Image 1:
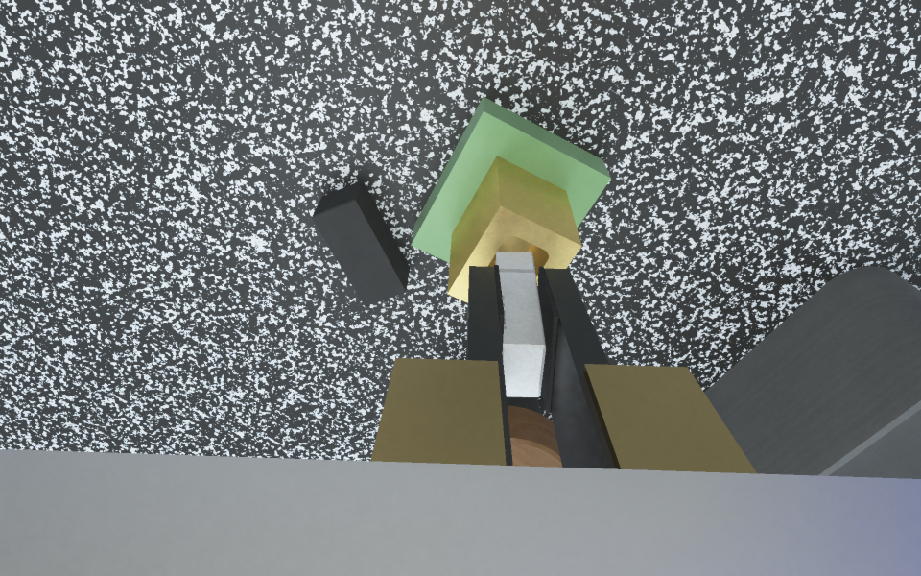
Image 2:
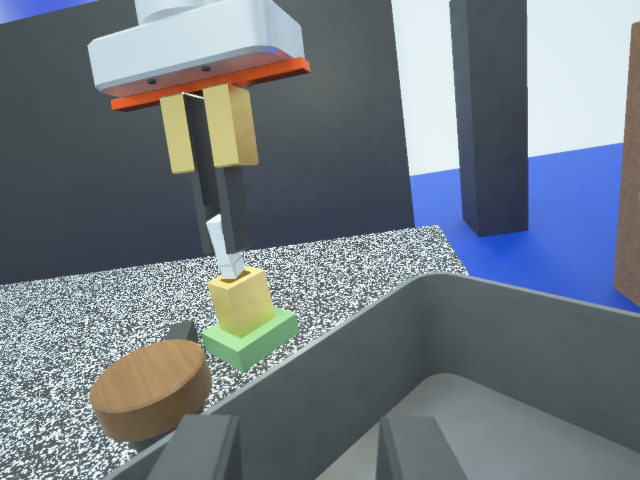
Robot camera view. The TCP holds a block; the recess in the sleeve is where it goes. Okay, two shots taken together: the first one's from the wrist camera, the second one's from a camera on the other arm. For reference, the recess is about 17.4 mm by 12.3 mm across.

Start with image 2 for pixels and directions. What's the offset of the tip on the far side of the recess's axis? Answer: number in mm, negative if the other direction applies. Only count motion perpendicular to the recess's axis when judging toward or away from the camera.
0

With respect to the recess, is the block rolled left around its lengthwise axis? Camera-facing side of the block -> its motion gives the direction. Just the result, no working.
No

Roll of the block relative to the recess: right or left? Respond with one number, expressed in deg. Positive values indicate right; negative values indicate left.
+26

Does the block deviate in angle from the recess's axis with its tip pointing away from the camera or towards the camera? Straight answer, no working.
Away

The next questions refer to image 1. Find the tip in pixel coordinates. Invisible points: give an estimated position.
(512, 274)

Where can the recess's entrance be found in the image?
(513, 270)

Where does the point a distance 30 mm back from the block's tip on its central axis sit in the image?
(519, 351)

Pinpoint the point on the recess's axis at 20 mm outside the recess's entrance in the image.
(517, 315)

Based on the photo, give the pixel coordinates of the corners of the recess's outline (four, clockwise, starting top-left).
(508, 232), (552, 253), (516, 305), (475, 286)

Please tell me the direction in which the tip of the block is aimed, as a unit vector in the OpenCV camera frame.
[0.02, -0.55, 0.83]

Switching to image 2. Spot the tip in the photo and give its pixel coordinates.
(234, 274)

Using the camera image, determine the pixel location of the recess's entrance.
(235, 276)

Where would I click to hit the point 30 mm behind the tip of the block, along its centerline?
(221, 228)

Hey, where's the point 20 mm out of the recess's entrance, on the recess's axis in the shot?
(227, 246)

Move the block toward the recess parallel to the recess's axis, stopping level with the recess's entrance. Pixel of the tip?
(235, 276)

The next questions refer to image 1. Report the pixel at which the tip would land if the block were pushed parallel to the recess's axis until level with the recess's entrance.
(512, 271)
